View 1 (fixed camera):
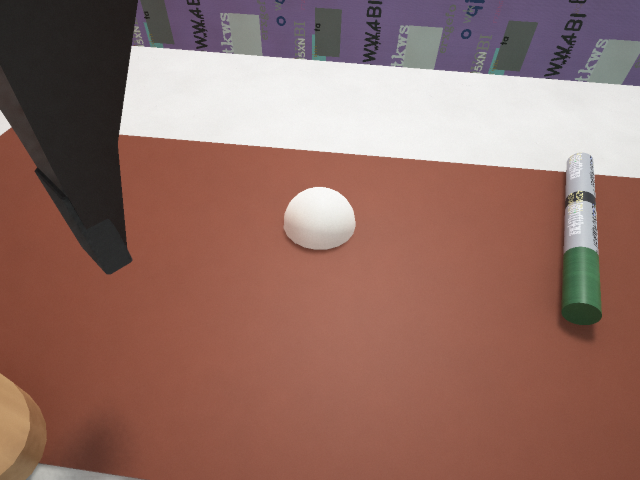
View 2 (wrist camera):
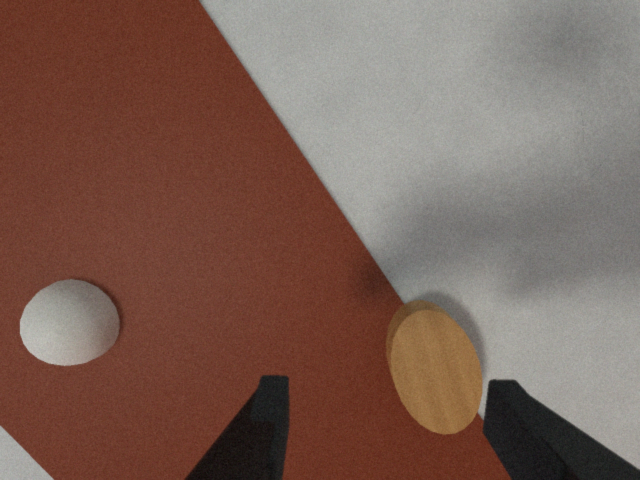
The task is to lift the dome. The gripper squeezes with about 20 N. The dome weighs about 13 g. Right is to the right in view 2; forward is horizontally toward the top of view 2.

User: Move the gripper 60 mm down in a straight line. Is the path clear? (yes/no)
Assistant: no
